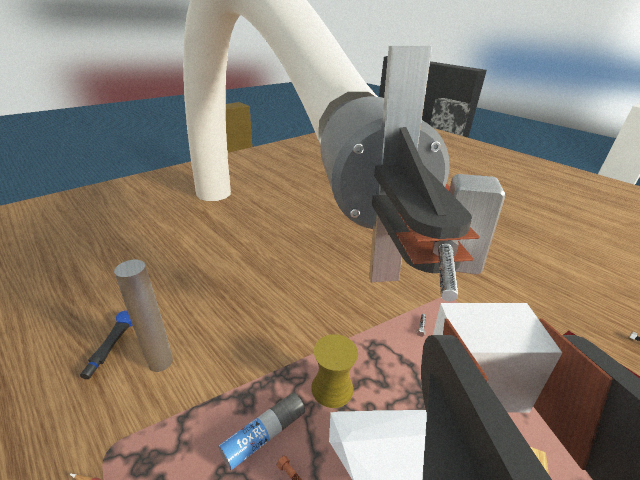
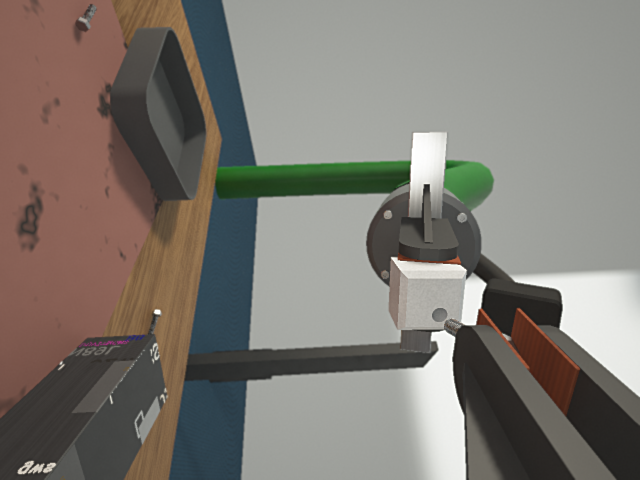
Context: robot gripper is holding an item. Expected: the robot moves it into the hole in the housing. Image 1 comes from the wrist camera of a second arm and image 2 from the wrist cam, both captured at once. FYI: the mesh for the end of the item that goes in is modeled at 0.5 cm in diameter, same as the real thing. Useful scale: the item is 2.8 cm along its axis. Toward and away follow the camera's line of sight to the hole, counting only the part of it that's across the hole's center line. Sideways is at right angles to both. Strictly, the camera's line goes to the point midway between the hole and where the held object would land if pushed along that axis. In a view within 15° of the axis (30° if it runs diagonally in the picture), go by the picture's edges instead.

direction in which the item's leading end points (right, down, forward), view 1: [-0.23, 0.57, -0.79]
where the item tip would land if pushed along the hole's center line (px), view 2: (439, 311)
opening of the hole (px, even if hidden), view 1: (456, 321)
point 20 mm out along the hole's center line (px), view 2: (463, 345)
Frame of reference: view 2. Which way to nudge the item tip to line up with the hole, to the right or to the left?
left
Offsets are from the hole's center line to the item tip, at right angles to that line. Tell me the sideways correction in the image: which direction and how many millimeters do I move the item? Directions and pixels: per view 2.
Left, 0.7 mm
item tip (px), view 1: (449, 296)
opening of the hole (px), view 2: (439, 315)
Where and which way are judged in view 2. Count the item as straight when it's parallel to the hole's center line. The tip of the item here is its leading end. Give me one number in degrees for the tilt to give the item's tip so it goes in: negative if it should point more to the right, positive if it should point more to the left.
-11°
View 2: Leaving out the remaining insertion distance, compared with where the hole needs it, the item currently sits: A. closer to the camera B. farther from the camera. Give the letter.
A
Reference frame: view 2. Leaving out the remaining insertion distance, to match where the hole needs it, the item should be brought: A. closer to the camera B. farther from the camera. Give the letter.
B
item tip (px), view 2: (451, 326)
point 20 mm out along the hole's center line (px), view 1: (436, 275)
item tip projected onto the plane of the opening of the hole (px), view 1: (461, 321)
